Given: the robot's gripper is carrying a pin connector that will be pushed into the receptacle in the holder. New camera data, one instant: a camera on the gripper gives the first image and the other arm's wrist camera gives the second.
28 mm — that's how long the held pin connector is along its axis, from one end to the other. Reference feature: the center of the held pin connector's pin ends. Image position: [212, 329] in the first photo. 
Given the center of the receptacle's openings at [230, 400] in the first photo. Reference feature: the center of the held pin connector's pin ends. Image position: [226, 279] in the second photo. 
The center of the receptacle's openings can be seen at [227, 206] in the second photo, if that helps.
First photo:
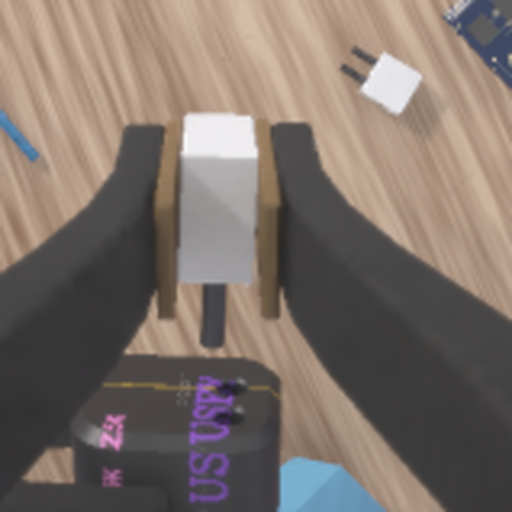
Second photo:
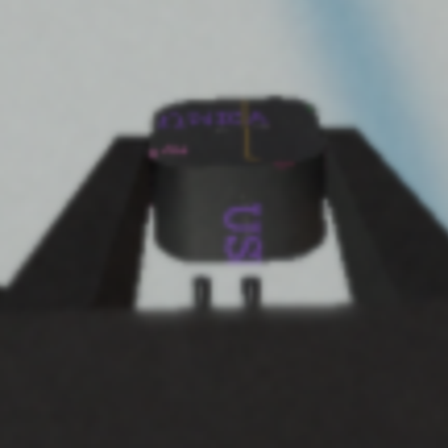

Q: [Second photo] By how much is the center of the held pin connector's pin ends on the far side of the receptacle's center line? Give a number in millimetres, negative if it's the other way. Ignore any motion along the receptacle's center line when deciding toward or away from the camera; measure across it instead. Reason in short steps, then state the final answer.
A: The second photo: leading end at [226, 279], receptacle at [227, 206]
The first photo: leading end at [212, 329], receptacle at [230, 400]
Let g be the gap along the axis, d the offset away from the second photo's camera, and s the offset to the right in the second photo
s ≈ -0.8 mm
In the second photo it looks 11.7 mm out along the axis: 0.91 g - 0.42 d = 11.7
In the first photo it looks -2.4 mm across the axis (right is positive): 1.0 d + 0.06 s = -2.4
Solving: g = 11.8 mm, d = -2.4 mm
So: -2.4
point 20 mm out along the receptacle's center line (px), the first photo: [230, 273]
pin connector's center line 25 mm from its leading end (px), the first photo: [219, 157]
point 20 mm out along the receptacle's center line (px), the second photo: [232, 317]
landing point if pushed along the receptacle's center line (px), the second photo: [222, 213]
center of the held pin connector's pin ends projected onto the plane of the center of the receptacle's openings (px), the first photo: [212, 403]
